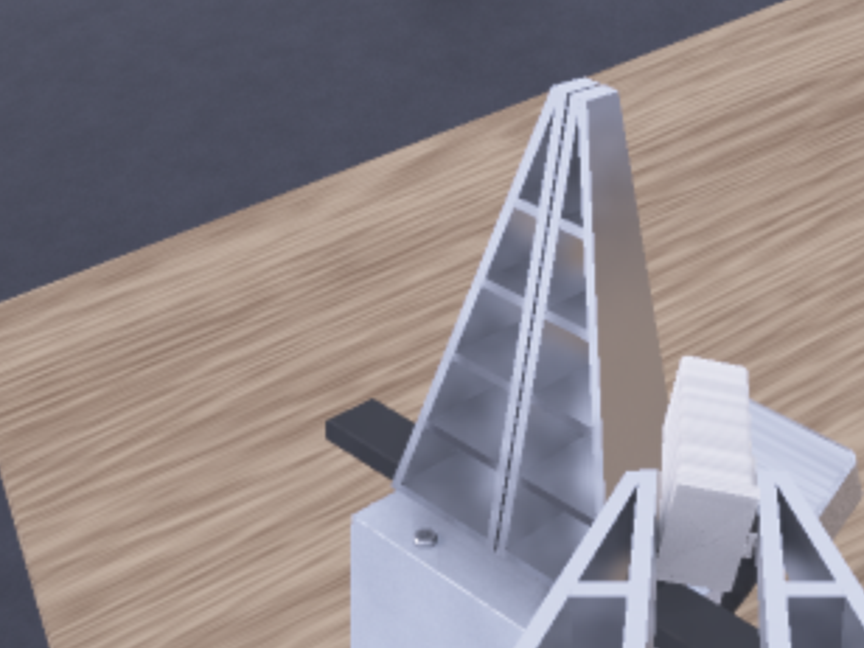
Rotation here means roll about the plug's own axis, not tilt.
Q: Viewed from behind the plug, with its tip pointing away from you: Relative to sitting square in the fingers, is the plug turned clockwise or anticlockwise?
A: clockwise
